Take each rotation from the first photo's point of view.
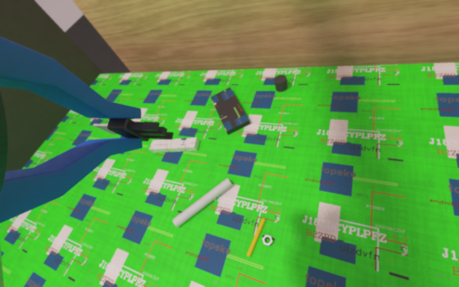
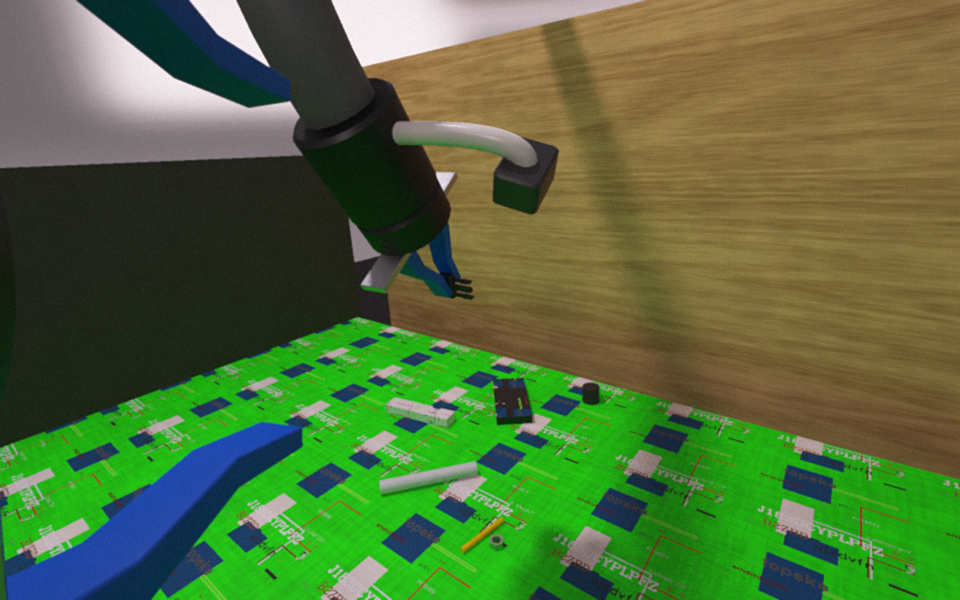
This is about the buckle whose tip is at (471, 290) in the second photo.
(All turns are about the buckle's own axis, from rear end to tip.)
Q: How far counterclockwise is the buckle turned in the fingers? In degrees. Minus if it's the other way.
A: -22
